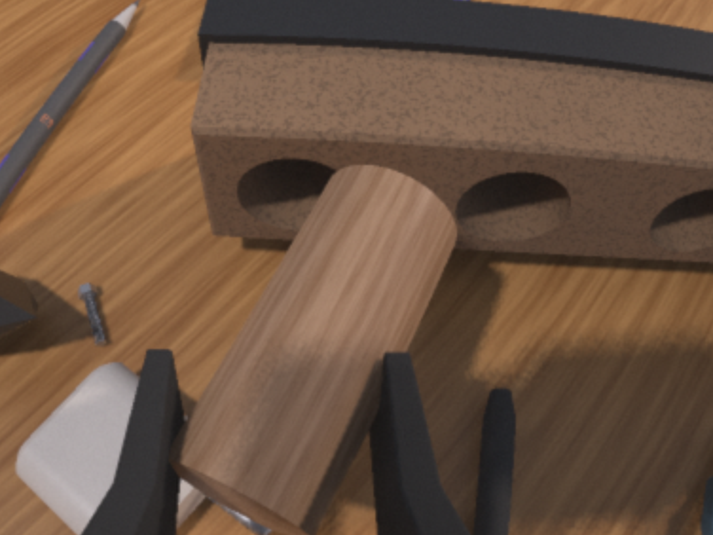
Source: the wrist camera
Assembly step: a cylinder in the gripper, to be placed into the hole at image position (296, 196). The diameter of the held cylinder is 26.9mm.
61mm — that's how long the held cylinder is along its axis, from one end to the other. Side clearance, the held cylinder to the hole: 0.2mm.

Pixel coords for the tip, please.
[390, 214]
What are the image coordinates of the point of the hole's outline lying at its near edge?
[294, 158]
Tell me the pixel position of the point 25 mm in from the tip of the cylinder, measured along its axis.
[335, 321]
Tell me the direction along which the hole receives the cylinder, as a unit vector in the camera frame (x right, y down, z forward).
[0.09, -0.83, 0.54]
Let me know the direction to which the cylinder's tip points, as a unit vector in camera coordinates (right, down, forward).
[0.46, -0.76, 0.46]
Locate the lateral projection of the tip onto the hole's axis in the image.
[290, 259]
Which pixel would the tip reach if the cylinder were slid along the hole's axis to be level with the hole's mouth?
[389, 148]
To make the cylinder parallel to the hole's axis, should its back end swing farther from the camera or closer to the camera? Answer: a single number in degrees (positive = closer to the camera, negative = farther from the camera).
1
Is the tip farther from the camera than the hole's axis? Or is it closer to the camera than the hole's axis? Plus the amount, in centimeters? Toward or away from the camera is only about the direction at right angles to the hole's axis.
1.82 cm closer
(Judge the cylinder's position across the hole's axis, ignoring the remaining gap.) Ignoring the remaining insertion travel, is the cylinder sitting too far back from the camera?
No.
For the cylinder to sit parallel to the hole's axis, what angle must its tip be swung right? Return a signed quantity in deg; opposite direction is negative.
-23
